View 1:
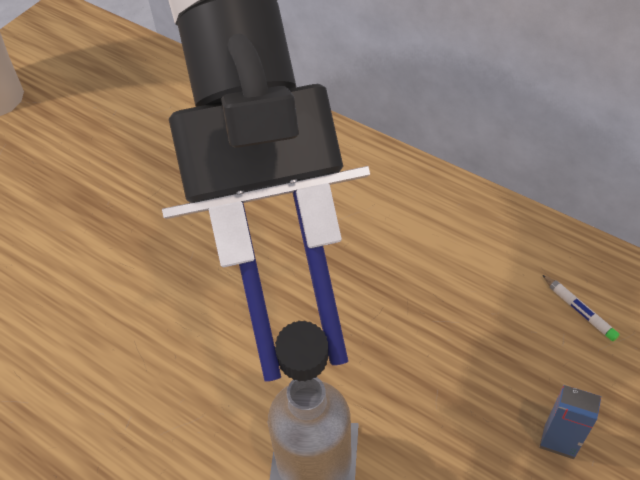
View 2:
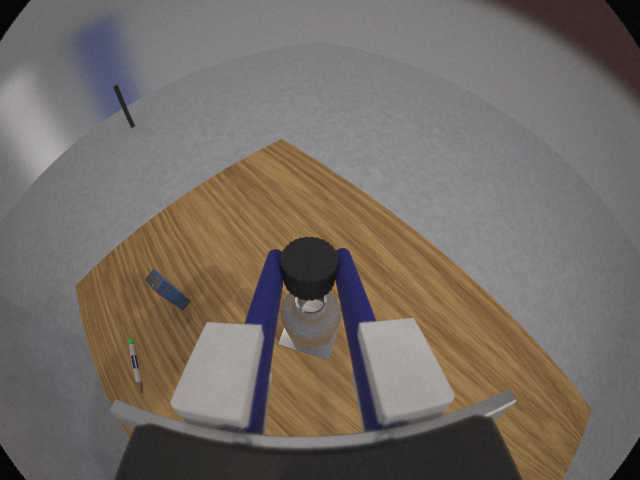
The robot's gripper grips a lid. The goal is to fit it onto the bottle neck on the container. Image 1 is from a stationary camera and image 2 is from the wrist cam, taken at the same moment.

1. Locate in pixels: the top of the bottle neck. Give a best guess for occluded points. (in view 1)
[305, 391]

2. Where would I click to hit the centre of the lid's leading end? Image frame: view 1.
[302, 356]

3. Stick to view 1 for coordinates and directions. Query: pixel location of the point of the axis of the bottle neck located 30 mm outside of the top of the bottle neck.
[303, 371]

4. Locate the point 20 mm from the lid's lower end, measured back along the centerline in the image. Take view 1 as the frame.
[301, 346]

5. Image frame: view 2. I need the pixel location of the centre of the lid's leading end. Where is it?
[309, 278]

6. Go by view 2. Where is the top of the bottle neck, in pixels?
[310, 299]

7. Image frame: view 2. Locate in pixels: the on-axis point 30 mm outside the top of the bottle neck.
[310, 286]

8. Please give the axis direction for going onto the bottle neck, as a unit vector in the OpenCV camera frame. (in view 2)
[-0.02, 0.53, 0.85]

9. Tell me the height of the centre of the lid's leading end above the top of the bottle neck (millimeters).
47.3 mm

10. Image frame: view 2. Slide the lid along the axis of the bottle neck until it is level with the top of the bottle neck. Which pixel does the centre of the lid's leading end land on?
[309, 300]

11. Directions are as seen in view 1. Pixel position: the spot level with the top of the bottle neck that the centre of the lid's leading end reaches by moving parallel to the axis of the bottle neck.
[306, 389]

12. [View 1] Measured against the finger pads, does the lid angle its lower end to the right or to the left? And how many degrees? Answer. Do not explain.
right, 0.9 deg

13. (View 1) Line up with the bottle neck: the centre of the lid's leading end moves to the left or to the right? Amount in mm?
left, 0.6 mm

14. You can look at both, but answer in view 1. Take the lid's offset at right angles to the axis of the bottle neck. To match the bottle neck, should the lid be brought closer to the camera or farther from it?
Closer

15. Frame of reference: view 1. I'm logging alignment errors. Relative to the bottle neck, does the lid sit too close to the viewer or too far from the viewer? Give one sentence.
It sits too far from the viewer.

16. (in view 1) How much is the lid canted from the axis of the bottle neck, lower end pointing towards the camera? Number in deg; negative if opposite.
-9.8

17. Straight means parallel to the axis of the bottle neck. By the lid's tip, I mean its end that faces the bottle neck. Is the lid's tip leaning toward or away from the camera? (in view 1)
It's leaning away from the camera.

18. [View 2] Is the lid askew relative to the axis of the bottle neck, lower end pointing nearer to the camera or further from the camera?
nearer

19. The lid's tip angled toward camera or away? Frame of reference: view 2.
toward
